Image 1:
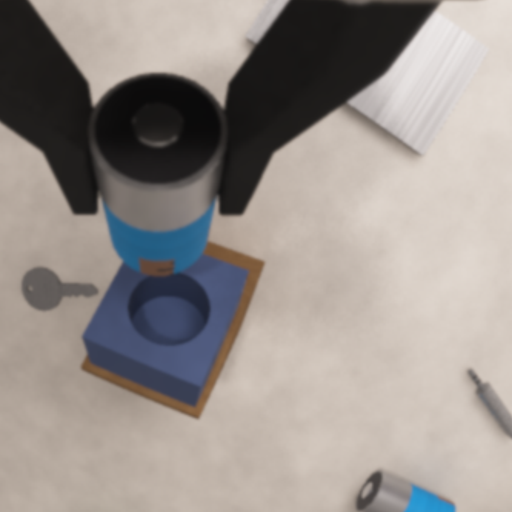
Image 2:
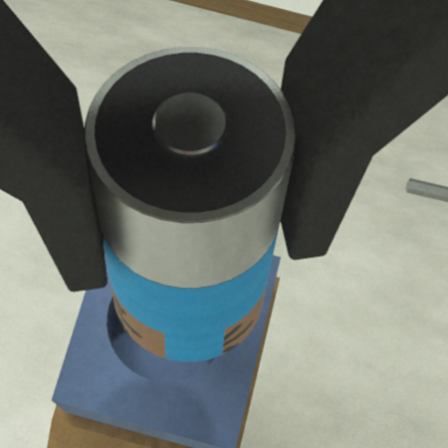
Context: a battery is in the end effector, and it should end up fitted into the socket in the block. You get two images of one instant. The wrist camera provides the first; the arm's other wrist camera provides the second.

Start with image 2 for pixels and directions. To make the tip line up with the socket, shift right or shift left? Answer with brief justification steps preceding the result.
Tip at (188, 290), socket at (167, 320)
Gap along the axis ≈ 42.3 mm
Pushed straight in, it lands at (184, 334)
Its miss has a component of 17.0 px right
Scale that way ≈ 4.54 px/mm
Offset = 17.0 / 4.54 = 3.7 mm
Answer: Left
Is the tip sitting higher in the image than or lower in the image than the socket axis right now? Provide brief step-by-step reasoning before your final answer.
Tip at (188, 290), socket at (167, 320)
Gap along the axis ≈ 42.3 mm
Pushed straight in, it lands at (184, 334)
Its miss has a component of 13.3 px down in the image
Scale that way ≈ 4.52 px/mm
Offset = 13.3 / 4.52 = 2.9 mm
Answer: Lower
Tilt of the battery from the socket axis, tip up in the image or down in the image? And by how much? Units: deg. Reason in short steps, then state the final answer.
Tip at (188, 290)
50 mm back along its center line: (190, 127)
If it were straight, that would be at (198, 193)
The difference has a component of 68.2 px up in the image
At about 7.75 px/mm, that's 68.2 / 7.75 = 8.8 mm
Its tail end leans asin(8.8 / 50) = 10° that way, so its tip points down in the image
Answer: Down, 10°
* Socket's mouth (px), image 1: (169, 307)
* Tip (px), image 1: (159, 229)
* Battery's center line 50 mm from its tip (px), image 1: (157, 126)
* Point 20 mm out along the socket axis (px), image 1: (170, 279)
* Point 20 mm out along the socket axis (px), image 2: (167, 301)
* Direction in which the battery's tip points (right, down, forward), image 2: [-0.01, 0.49, 0.87]
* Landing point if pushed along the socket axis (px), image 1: (159, 297)
